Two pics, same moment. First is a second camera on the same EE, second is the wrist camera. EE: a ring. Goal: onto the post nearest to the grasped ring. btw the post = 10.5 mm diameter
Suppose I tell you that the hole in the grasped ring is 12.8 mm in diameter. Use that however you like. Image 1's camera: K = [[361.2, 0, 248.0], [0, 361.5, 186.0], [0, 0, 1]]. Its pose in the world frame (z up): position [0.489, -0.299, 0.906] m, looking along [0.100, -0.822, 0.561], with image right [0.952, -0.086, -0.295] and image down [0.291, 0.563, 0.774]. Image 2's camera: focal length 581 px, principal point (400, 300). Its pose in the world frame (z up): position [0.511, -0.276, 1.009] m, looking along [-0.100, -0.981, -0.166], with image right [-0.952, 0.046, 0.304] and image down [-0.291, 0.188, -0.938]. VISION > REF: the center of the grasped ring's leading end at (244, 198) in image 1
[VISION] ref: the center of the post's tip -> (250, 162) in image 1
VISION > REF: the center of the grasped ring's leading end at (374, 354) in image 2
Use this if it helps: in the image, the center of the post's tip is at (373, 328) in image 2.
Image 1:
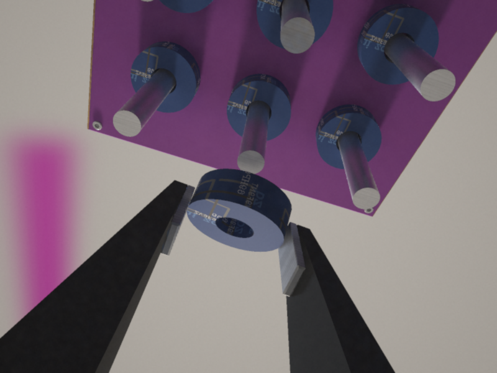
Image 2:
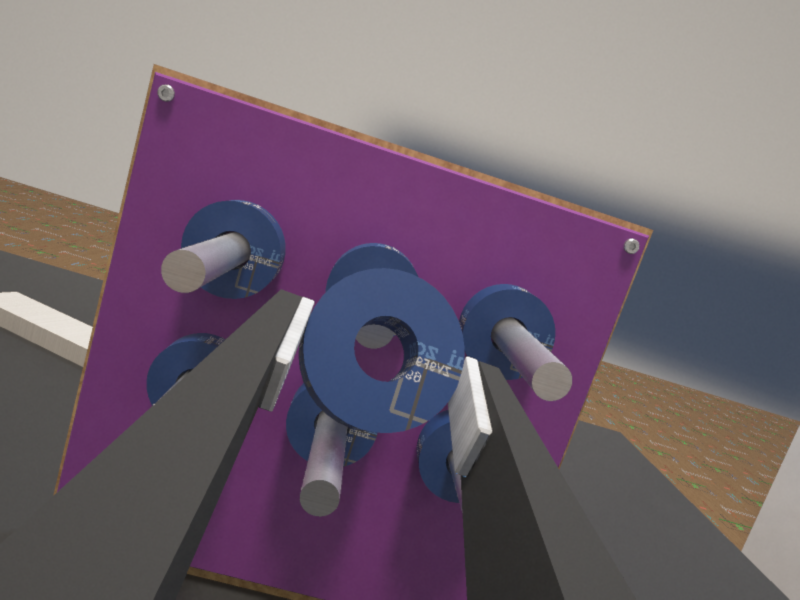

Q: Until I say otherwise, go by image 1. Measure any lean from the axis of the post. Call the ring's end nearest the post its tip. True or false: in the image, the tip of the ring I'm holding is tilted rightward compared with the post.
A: True
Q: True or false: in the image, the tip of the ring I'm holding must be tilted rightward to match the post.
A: False
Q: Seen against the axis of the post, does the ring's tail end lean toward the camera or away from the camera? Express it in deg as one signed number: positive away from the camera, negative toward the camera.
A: +23.5
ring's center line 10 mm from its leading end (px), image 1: (235, 224)
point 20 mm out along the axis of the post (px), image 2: (374, 350)
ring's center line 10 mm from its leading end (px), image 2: (385, 349)
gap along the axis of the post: 23 mm
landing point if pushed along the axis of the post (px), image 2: (374, 328)
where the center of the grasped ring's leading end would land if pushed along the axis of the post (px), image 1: (250, 162)
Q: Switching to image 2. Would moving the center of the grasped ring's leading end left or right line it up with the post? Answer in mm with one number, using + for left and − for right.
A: 0
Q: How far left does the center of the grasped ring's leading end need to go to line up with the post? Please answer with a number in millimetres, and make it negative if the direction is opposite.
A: 0
